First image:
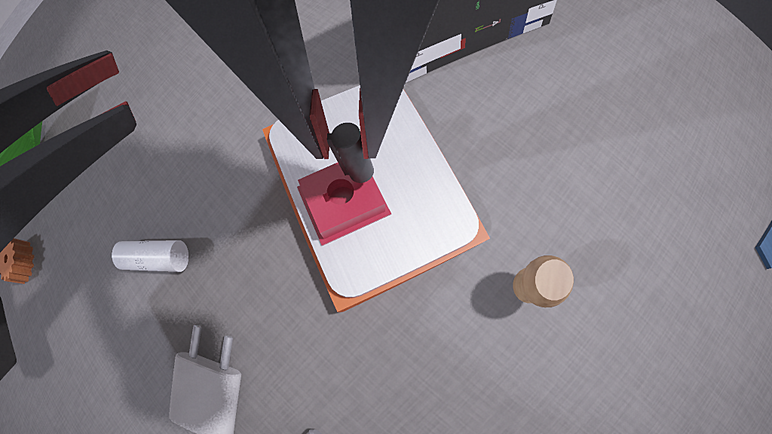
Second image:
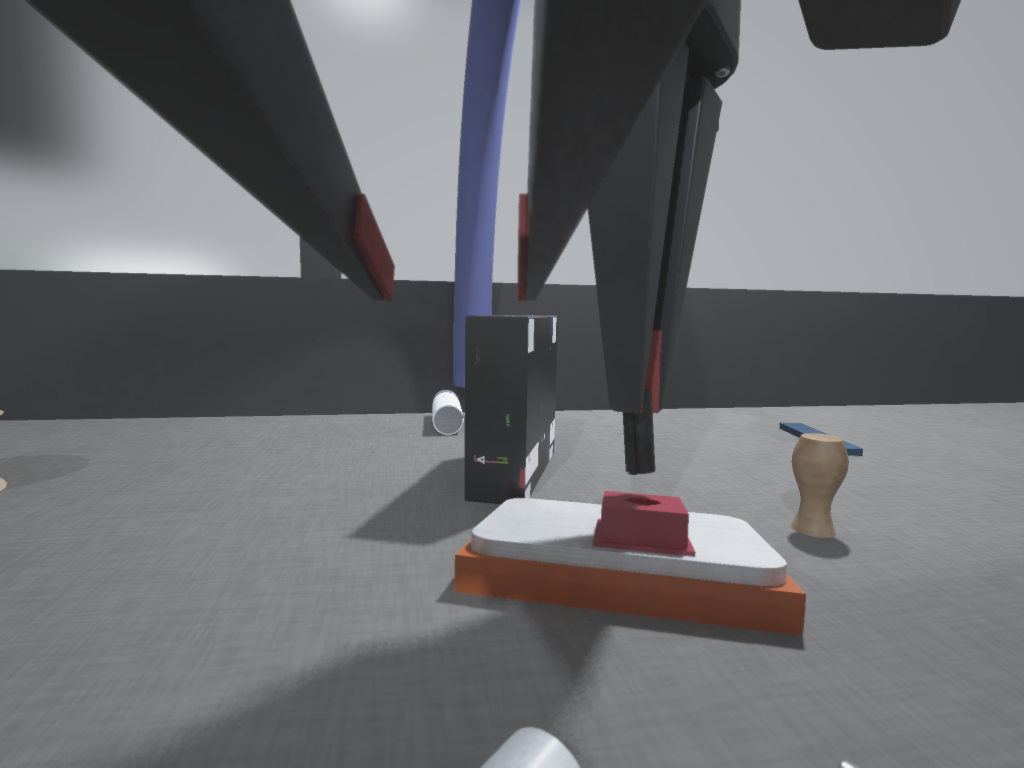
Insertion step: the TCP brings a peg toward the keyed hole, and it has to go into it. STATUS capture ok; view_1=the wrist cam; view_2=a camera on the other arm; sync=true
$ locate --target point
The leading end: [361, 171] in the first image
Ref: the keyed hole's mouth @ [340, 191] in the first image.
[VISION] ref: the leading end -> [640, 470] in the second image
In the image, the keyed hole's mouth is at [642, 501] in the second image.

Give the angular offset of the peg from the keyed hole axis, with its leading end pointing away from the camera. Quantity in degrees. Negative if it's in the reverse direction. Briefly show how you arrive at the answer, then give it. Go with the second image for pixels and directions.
If it were straight, the peg would be seen about 83° from end-on
It's seen about 77° from end-on
Its tail end leans 83 - 77 = 6° toward the camera, so its leading end points away from the camera
Answer: 6

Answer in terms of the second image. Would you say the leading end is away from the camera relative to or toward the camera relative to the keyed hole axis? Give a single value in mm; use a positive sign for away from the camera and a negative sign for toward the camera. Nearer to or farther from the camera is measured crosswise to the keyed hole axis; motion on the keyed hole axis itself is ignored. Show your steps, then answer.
The second image: leading end at [640, 470], keyed hole at [642, 501]
The first image: leading end at [361, 171], keyed hole at [340, 191]
Let g be the gap along the axis, d the offset away from the second image's camera, and s the offset to the right in the second image
s ≈ -1.2 mm
In the second image it looks 10.1 mm out along the axis: 0.98 g + 0.17 d = 10.1
In the first image it looks 10.2 mm across the axis (right is positive): 1.0 d + 0.08 s = 10.2
Solving: g = 8.5 mm, d = 10.3 mm
Answer: 10.3

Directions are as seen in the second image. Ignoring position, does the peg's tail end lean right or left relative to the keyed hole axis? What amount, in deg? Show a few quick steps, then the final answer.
Leading end at [640, 470]
10 mm back along its center line: [639, 441]
If it were straight, that would be at [641, 441]
The difference has a component of 2.7 px left
At about 3.04 px/mm, that's 2.7 / 3.04 = 0.9 mm
Its tail end leans asin(0.9 / 10) = 5° that way, so its leading end points right
Answer: Left, 5°

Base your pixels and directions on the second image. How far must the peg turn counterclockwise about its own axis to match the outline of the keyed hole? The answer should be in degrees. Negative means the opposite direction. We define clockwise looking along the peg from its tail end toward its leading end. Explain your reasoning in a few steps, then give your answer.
Across its leading end, its midline runs from [627, 469] to [654, 471]
Matched to the keyed hole, that would run from [625, 470] to [655, 470]
So it's rolled about 25° clockwise
Answer: 25

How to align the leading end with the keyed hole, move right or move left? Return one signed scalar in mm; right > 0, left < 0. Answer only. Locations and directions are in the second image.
1.2

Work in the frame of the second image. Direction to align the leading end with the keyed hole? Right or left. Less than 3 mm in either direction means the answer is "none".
none

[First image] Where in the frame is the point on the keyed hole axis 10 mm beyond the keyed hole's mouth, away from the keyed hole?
[337, 182]

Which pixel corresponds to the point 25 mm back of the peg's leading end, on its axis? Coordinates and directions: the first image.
[347, 138]

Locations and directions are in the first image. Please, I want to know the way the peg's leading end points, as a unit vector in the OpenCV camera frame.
[0.13, 0.32, 0.94]

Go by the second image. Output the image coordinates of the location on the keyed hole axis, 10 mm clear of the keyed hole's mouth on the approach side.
[644, 470]

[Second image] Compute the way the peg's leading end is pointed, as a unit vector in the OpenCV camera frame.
[0.06, 1.00, 0.06]

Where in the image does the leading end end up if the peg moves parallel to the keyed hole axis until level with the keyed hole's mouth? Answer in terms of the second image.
[639, 495]

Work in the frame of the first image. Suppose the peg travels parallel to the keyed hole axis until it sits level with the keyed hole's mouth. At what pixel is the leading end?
[362, 179]

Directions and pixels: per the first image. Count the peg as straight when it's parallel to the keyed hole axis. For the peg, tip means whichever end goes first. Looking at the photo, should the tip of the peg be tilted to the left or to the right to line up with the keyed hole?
To the left.

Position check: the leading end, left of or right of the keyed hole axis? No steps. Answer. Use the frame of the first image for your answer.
Right

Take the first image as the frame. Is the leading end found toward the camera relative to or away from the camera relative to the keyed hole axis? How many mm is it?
Away, 2.8 mm
